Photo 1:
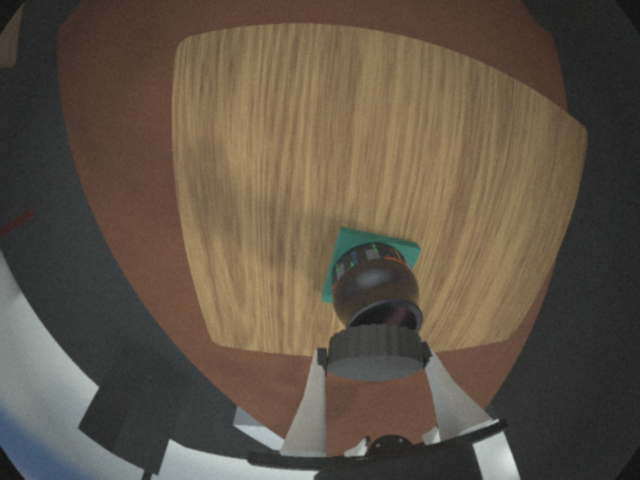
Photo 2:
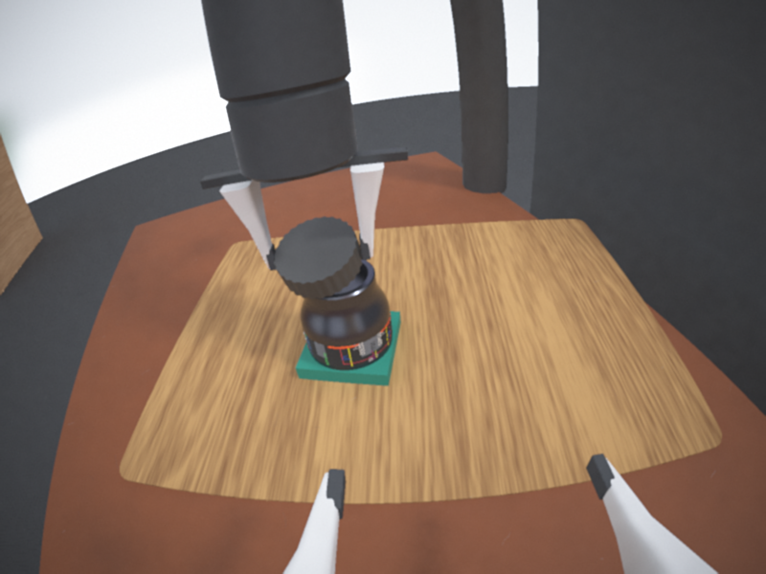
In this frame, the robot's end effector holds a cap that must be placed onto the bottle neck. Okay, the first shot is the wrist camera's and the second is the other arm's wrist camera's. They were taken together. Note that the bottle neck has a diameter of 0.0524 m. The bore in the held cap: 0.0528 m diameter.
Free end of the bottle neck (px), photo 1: (385, 330)
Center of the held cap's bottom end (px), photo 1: (375, 344)
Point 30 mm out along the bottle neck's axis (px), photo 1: (395, 368)
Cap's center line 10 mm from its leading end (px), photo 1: (374, 359)
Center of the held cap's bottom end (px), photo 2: (322, 264)
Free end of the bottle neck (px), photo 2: (337, 275)
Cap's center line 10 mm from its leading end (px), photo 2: (317, 254)
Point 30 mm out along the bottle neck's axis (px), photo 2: (330, 237)
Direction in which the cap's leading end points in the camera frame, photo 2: [0.19, 0.57, 0.80]
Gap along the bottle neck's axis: 10.6 mm
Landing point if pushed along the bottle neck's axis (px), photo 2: (324, 276)
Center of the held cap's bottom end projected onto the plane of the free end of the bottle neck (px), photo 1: (372, 331)
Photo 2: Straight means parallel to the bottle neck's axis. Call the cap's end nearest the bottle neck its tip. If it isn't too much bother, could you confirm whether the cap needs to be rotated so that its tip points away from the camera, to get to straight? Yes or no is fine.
No
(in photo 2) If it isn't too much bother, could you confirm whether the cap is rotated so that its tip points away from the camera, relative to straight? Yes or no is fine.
Yes
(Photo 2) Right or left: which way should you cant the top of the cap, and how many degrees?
Right, 9.3 degrees
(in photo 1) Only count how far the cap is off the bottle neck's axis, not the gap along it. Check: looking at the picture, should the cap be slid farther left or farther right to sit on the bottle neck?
Farther right
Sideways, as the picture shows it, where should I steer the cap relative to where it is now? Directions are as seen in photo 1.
Further right
